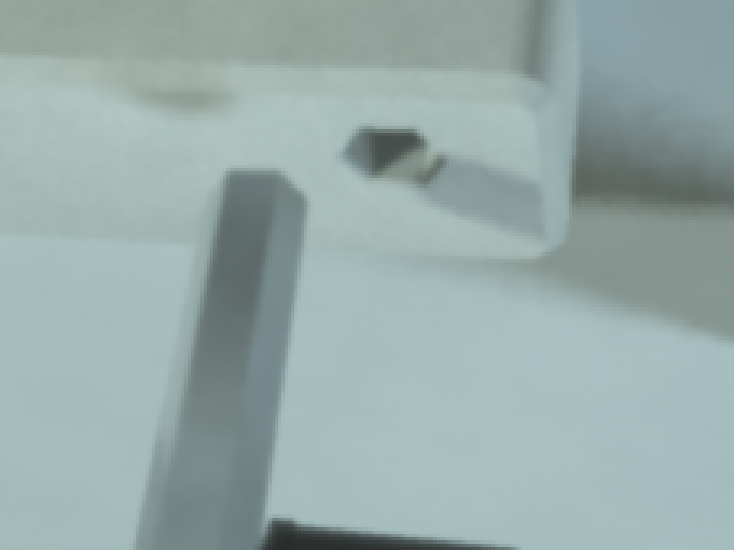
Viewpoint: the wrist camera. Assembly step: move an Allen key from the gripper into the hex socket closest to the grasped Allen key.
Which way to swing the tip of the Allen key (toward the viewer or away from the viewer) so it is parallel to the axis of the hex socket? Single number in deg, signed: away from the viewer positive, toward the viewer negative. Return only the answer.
-7
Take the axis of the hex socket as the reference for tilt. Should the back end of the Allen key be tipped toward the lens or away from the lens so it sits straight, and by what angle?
Away from the lens, 7°
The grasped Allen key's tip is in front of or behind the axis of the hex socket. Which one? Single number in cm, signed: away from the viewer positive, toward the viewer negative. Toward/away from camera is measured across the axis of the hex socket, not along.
-0.24
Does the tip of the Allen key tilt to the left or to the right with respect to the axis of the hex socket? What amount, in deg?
3° left
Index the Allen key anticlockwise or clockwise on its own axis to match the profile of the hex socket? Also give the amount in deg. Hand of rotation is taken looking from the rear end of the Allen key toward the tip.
5° anticlockwise
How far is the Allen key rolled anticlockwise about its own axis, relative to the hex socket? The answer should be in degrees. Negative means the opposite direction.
-5
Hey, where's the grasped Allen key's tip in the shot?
[258, 194]
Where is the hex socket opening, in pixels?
[391, 158]
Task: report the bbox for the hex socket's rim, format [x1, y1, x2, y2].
[342, 131, 440, 184]
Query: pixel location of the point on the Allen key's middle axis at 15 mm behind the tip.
[227, 370]
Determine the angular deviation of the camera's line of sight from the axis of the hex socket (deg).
57
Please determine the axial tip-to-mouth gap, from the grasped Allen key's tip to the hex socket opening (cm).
0.70
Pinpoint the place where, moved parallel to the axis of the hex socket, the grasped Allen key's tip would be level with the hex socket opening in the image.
[276, 119]
